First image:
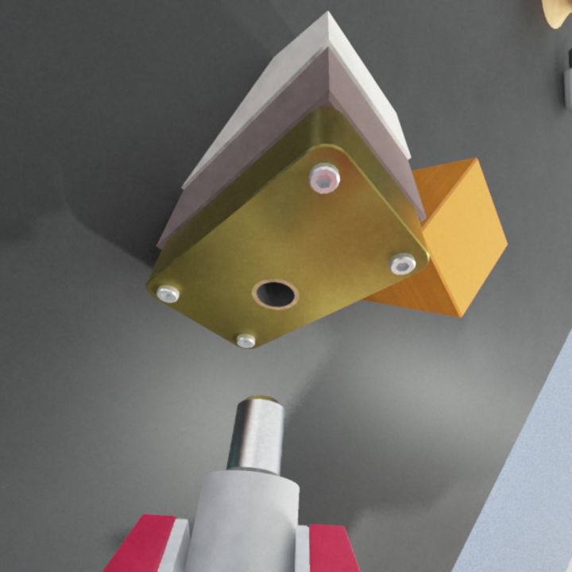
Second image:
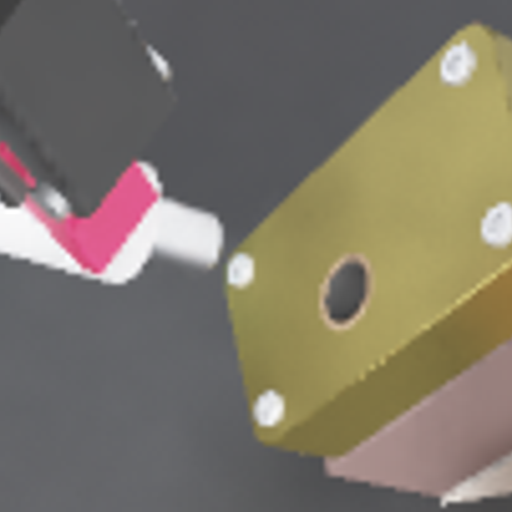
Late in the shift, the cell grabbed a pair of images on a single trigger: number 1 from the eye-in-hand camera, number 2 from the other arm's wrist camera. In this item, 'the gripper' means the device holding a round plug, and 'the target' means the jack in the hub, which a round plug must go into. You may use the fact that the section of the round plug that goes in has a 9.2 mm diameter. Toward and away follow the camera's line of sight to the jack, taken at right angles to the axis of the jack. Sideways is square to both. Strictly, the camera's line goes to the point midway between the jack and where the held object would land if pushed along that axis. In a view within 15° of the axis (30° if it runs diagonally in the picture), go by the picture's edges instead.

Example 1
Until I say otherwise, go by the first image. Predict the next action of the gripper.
It's lined up and straight, so guide it straight in.

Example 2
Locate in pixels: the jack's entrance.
(275, 294)

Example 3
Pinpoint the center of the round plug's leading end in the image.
(262, 402)

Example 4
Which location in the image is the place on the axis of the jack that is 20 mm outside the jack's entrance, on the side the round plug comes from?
(266, 368)

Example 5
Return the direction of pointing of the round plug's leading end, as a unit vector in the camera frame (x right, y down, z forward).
[0.08, -0.74, 0.67]

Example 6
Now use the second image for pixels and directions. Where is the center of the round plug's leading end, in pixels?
(207, 248)

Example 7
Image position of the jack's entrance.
(346, 291)

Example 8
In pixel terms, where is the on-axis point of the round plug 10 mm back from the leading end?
(150, 231)

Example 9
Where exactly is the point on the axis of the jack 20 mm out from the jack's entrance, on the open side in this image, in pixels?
(247, 260)

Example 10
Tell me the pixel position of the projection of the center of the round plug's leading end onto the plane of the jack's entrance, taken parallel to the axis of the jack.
(346, 292)

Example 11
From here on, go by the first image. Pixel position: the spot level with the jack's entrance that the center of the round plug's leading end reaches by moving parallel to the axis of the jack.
(275, 295)
